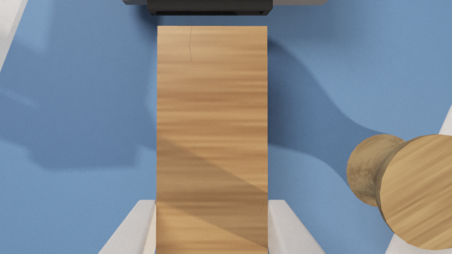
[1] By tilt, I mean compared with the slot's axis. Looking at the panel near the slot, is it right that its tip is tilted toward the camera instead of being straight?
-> No
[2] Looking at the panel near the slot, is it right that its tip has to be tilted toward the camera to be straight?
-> Yes
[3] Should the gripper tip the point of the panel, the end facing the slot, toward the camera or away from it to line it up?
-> Toward the camera
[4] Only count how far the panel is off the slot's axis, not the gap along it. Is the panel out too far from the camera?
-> No
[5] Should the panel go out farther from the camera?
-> Yes
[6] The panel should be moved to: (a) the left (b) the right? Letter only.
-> a
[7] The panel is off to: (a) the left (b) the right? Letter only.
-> b
